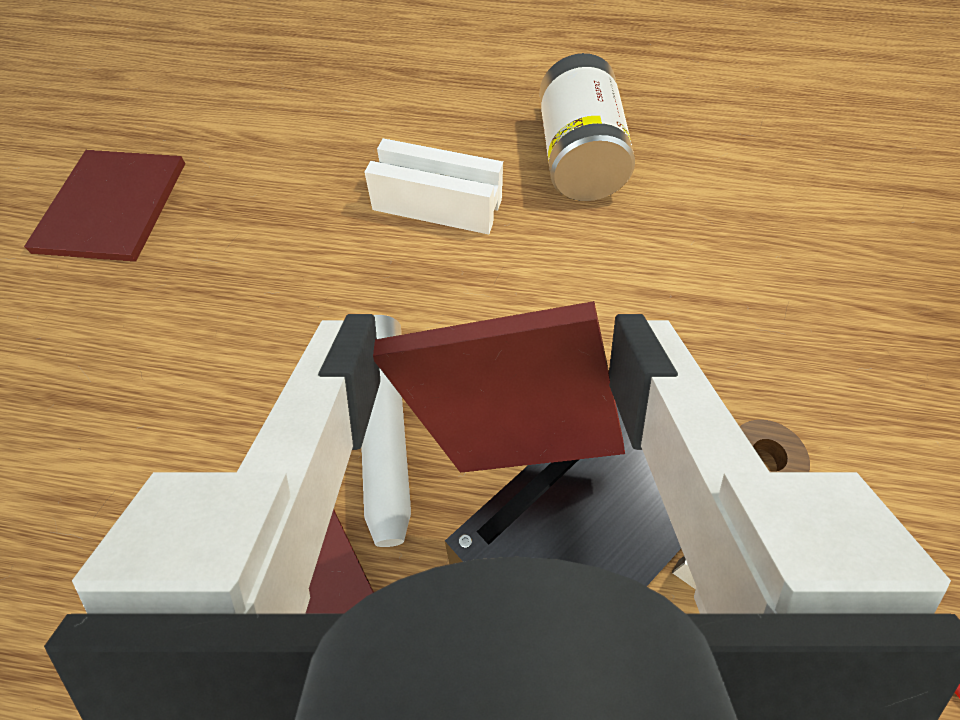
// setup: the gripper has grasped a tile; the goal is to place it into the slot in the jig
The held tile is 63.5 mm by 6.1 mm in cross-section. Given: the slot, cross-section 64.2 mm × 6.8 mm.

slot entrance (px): (542, 482)
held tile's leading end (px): (539, 456)
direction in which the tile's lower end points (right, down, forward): [0.28, 0.55, 0.79]
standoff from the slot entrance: 10.2 mm
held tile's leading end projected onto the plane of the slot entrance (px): (537, 466)
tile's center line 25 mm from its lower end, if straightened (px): (546, 429)
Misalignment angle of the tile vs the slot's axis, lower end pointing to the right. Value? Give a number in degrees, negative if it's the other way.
+17
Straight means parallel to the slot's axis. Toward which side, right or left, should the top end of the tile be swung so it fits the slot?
right
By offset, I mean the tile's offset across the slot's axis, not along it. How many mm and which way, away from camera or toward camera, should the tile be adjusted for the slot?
5.8 mm toward the camera.
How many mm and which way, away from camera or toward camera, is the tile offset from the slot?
5.8 mm away from the camera.
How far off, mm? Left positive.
3.4 mm
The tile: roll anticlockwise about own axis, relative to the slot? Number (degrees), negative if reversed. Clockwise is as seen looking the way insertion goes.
-43
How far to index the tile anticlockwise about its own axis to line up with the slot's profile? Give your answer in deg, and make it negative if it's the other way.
+43
